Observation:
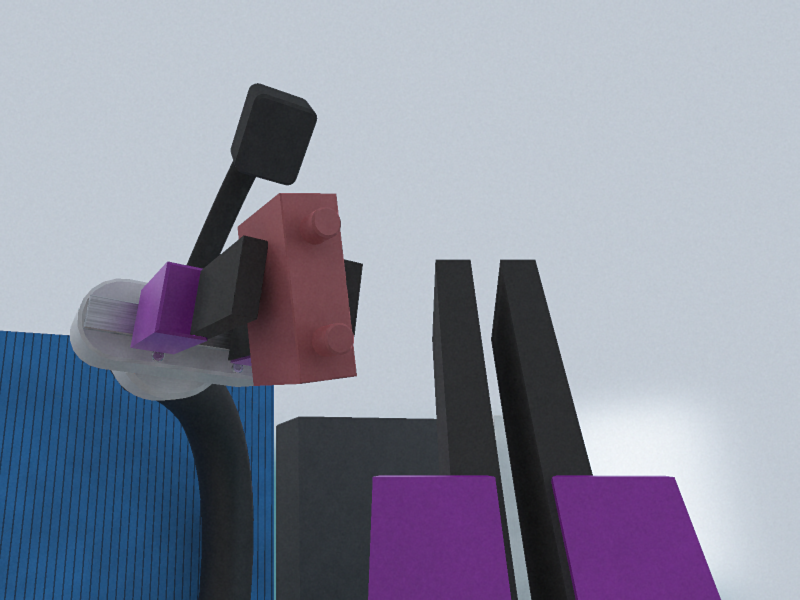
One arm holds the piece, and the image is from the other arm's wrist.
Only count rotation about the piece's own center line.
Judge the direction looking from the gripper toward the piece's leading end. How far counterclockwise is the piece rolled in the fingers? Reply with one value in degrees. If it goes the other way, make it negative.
-15

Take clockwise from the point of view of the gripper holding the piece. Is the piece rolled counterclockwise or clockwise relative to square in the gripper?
clockwise

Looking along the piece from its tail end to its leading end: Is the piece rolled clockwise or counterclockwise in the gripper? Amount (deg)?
15 degrees clockwise

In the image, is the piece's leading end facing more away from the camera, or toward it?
toward
